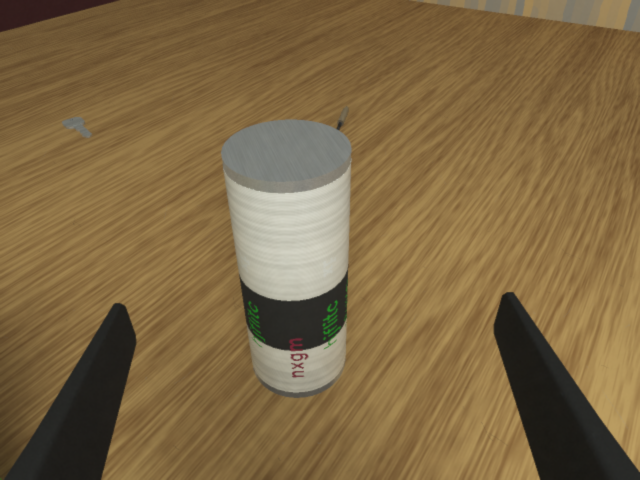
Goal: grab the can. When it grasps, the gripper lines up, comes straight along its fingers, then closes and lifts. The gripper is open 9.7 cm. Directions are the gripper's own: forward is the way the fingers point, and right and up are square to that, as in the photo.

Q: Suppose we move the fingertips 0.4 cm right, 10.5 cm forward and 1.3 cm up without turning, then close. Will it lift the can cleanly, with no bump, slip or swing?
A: No
